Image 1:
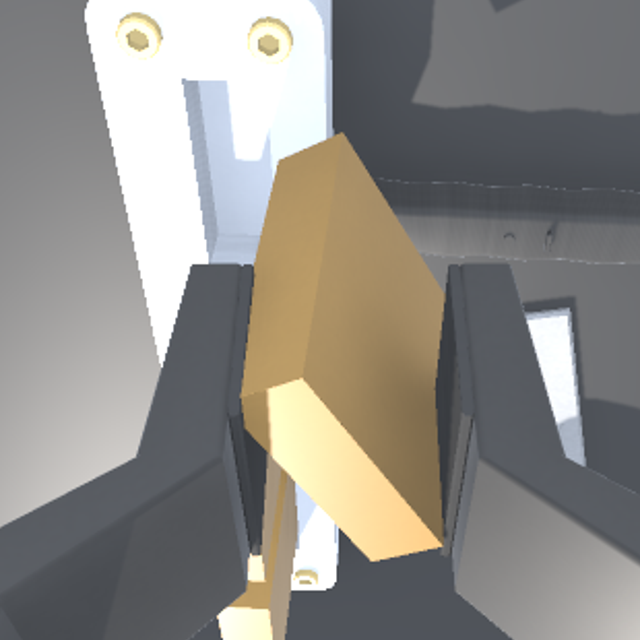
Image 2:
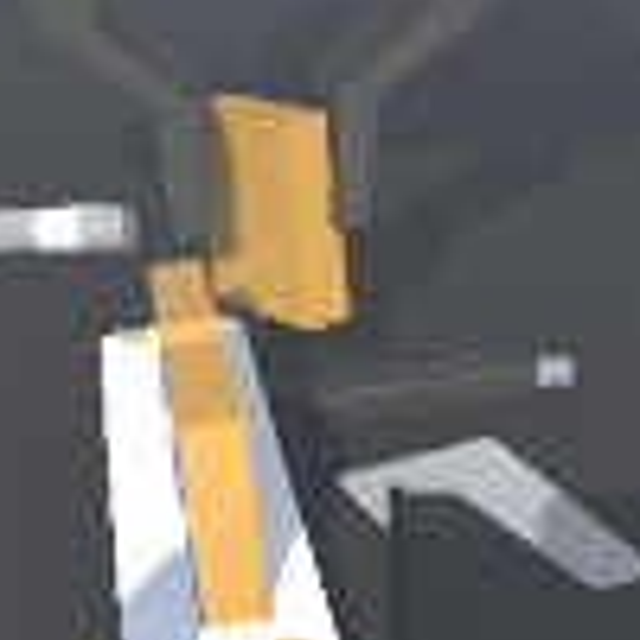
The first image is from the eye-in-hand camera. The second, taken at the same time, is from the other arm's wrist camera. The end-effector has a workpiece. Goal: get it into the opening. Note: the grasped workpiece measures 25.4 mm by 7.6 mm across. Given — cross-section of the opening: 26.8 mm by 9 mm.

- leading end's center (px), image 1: [369, 235]
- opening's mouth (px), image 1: [234, 184]
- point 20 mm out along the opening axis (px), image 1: [206, 301]
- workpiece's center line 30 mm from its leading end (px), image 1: [344, 452]
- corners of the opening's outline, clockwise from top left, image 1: [181, 78], [265, 81], [279, 272], [209, 269]
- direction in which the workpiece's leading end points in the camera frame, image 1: [0.09, -0.75, 0.66]
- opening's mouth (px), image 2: [187, 374]
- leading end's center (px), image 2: [281, 306]
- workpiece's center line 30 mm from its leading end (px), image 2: [258, 127]
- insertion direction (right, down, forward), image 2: [0.08, 0.86, 0.51]
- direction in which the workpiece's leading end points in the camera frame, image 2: [0.10, 0.86, 0.51]
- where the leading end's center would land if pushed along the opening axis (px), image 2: [286, 358]
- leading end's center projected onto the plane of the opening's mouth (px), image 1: [373, 185]
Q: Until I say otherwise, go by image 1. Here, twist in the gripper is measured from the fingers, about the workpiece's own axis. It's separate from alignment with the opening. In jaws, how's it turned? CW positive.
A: -29°
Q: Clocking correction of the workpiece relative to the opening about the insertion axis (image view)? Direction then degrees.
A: CW 29 deg
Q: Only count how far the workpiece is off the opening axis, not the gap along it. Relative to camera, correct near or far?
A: Far
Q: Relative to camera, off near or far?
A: Near
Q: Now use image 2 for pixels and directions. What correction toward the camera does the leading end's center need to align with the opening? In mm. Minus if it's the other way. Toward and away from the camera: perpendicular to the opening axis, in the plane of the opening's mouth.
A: 1.5
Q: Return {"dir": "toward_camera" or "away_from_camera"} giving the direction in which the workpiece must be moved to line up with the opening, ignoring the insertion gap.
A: {"dir": "toward_camera"}
